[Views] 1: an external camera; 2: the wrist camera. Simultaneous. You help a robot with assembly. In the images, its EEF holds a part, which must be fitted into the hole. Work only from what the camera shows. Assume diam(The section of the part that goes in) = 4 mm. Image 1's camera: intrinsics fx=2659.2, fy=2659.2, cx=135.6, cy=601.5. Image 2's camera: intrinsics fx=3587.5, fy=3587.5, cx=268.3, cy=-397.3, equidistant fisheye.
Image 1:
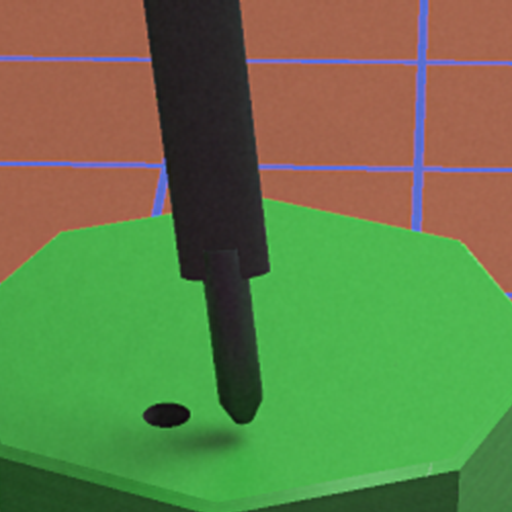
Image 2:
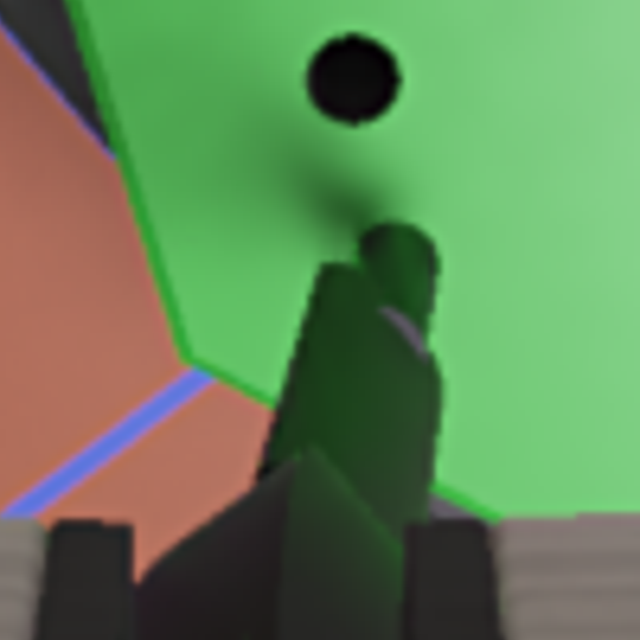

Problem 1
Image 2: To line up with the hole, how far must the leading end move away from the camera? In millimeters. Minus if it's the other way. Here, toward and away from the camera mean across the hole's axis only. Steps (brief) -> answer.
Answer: Image 2: leading end at (398, 253), hole at (353, 79)
Image 1: leading end at (243, 419), hole at (166, 415)
Let g be the gap along the axis, d the offset away from image 2's camera, and s the offset to the right in image 2
s ≈ 1.9 mm
In image 2 it looks 7.7 mm out along the axis: 0.26 g + 0.97 d - 0.02 s = 7.7
In image 1 it looks -0.6 mm out along the axis: 0.85 g - 0.37 d + 0.38 s = -0.6
Solving: g = 1.7 mm, d = 7.5 mm
=> -7.5
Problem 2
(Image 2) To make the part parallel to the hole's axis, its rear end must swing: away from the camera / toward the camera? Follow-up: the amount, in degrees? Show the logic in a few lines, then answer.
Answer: If it were straight, the part would be seen about 18° from end-on
It's seen about 14° from end-on
Its rear end leans 18 - 14 = 4° toward the camera, so its leading end points away from the camera
=> away, 4°
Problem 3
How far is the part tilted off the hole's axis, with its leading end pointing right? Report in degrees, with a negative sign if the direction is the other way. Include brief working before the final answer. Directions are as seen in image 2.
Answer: Leading end at (398, 253)
30 mm back along its center line: (357, 444)
If it were straight, that would be at (406, 501)
The difference has a component of 48.7 px left
At about 27.47 px/mm, that's 48.7 / 27.47 = 1.8 mm
Its rear end leans asin(1.8 / 30) = 3° that way, so its leading end points right
=> 3
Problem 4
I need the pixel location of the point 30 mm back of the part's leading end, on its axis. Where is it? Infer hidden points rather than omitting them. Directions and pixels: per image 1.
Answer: (204, 106)
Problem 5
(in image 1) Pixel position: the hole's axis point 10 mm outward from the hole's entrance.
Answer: (163, 317)
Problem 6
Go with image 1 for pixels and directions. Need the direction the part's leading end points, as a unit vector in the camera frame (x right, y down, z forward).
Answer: [0.13, 0.81, 0.57]
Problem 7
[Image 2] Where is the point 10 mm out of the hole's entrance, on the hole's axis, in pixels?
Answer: (353, 141)
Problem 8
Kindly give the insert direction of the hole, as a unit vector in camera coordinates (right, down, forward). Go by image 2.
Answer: [0.02, -0.13, 0.99]
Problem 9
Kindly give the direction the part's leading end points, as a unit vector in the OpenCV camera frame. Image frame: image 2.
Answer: [0.09, -0.05, 0.99]
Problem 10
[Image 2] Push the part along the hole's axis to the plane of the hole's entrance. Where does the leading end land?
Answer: (397, 241)
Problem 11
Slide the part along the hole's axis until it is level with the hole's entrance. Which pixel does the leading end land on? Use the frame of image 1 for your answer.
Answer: (243, 436)
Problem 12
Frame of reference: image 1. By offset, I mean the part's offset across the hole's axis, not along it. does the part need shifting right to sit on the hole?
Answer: no
